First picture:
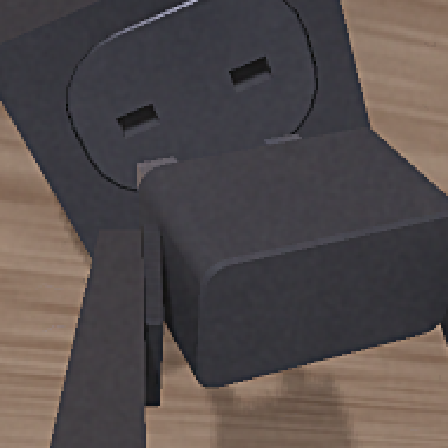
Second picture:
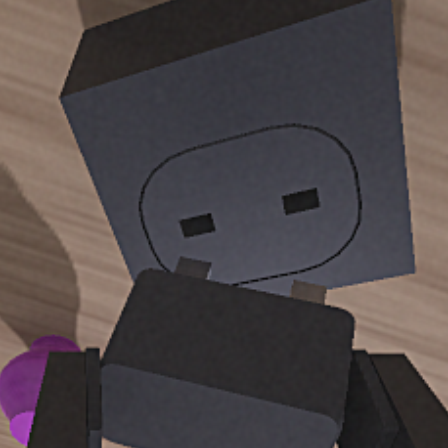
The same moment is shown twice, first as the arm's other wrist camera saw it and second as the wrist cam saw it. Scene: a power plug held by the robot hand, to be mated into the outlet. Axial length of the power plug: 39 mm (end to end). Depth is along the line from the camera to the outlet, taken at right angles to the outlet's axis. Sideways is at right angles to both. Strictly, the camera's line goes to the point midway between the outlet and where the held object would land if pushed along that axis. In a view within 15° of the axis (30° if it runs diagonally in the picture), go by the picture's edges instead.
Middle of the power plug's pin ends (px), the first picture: x=217, y=157
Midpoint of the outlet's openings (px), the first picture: x=194, y=98
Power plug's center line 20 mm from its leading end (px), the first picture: x=270, y=223
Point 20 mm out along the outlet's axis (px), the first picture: x=218, y=159
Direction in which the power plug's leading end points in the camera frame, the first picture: [-0.33, -0.57, 0.75]
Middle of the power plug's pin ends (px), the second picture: x=250, y=277
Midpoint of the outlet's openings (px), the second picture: x=247, y=214
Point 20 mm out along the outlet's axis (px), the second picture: x=249, y=270
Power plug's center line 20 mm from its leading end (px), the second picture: x=231, y=348
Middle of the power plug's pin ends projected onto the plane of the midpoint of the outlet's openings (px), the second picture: x=249, y=217
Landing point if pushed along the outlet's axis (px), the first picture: x=192, y=93
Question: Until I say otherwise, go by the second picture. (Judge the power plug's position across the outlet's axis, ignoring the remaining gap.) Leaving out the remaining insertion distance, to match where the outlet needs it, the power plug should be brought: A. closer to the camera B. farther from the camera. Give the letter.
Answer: A
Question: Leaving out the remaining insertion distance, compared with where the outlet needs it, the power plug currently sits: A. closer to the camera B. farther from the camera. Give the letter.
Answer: B
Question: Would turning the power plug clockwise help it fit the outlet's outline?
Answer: No.
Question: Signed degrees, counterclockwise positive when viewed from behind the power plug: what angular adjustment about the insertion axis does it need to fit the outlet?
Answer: +21
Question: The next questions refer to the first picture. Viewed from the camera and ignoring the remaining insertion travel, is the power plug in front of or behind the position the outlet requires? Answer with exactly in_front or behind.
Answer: in_front
